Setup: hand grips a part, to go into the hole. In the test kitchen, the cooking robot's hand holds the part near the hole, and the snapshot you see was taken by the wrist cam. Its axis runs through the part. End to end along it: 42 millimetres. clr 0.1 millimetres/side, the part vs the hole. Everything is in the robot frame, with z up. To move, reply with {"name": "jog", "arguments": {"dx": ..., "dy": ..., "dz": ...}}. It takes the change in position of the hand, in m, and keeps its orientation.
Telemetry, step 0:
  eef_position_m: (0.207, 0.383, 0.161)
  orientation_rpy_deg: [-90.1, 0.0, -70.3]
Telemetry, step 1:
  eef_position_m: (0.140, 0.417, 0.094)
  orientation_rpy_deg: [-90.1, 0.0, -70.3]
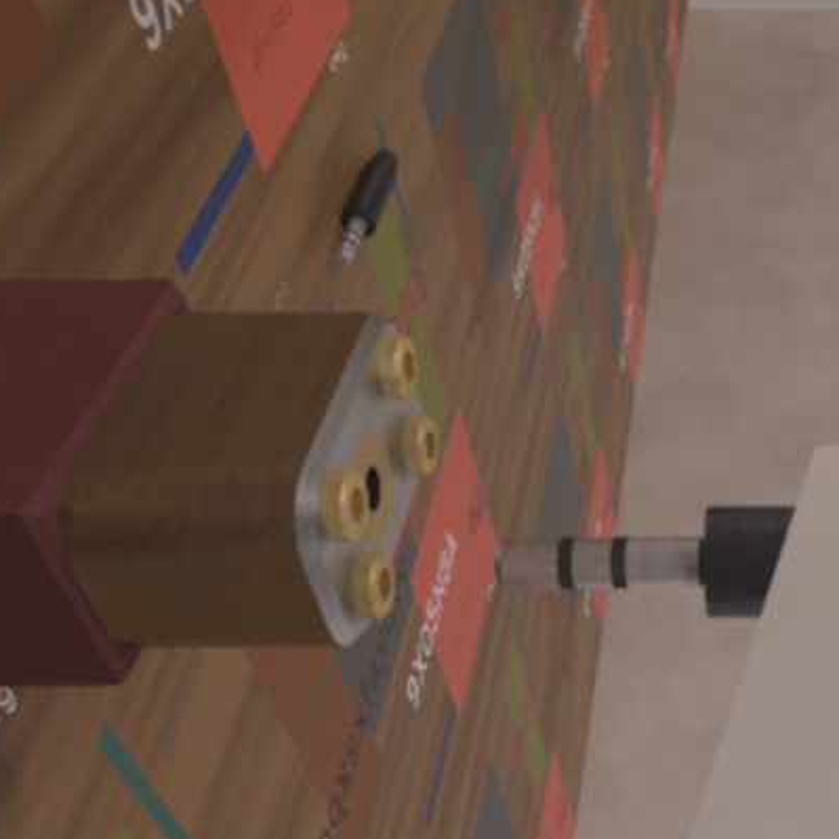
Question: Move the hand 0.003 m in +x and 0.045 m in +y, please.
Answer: {"name": "jog", "arguments": {"dx": 0.003, "dy": 0.045, "dz": 0.000}}
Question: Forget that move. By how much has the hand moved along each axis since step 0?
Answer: (-0.067, 0.034, -0.067)
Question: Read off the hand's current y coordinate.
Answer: 0.417
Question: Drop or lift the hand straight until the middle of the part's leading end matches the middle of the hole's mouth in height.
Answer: {"name": "jog", "arguments": {"dx": 0.000, "dy": 0.000, "dz": -0.014}}
